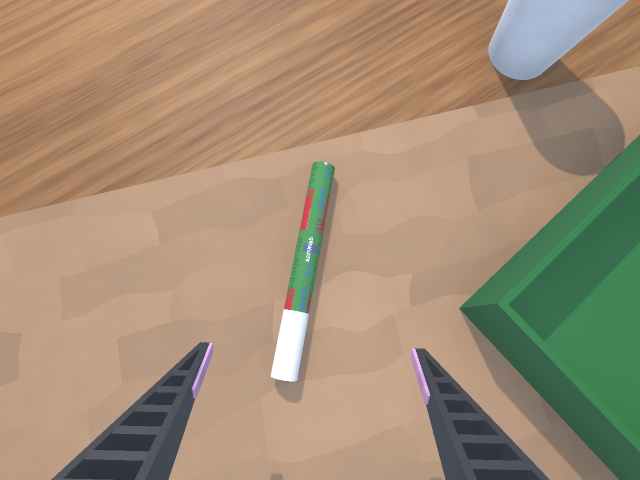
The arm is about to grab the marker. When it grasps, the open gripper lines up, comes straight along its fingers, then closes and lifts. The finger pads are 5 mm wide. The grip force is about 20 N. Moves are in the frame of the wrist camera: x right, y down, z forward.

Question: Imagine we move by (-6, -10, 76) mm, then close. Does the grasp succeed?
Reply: Yes.

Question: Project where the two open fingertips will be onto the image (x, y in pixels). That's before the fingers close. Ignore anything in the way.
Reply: (239, 296) and (371, 300)

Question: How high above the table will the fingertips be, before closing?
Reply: 7 mm

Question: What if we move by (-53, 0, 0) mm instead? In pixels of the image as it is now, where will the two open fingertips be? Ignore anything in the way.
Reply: (88, 347) and (287, 352)

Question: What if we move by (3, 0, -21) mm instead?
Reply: (203, 364) and (433, 370)

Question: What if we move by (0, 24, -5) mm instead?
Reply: (209, 409) and (414, 414)
